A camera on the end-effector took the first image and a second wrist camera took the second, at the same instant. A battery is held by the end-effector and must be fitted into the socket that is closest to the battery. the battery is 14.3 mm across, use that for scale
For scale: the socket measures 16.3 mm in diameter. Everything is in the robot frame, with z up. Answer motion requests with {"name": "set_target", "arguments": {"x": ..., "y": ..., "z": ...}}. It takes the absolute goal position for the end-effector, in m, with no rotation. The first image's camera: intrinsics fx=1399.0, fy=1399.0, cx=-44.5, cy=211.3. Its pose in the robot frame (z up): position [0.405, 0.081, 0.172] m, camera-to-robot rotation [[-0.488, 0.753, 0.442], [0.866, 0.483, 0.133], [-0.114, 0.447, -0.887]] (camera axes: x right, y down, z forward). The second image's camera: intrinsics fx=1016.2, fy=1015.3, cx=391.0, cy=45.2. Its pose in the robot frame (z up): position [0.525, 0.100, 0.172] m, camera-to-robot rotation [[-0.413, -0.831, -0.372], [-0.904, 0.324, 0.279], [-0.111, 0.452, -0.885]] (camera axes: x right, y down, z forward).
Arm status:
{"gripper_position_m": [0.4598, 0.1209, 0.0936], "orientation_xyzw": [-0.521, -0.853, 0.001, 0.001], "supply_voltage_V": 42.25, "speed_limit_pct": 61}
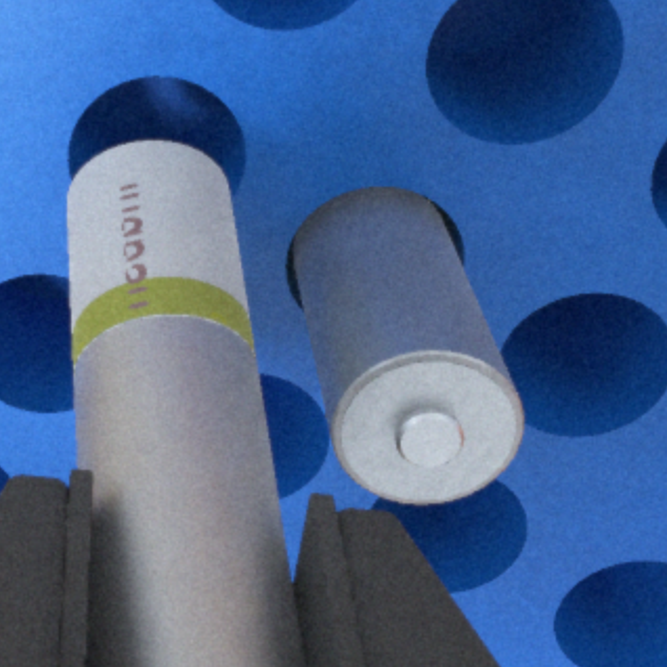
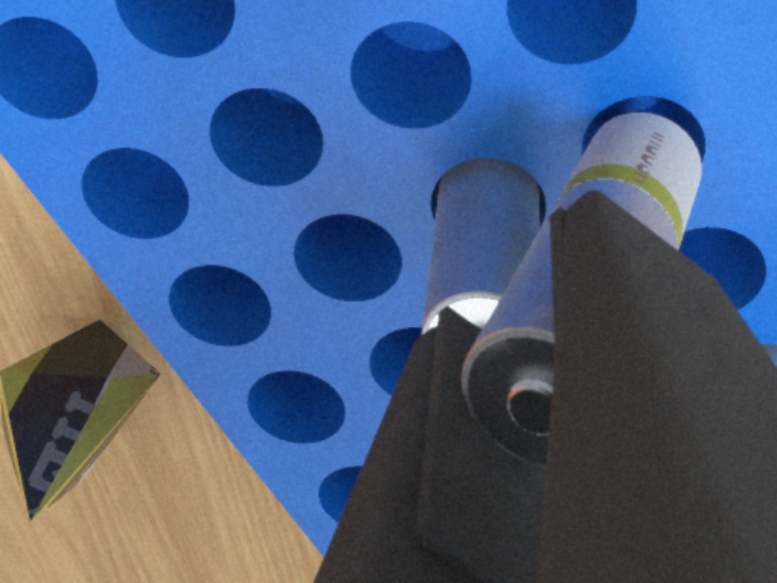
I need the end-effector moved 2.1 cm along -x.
{"name": "set_target", "arguments": {"x": 0.4388, "y": 0.1209, "z": 0.0936}}

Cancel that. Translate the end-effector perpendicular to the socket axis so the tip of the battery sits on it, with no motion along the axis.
{"name": "set_target", "arguments": {"x": 0.4583, "y": 0.1209, "z": 0.0936}}
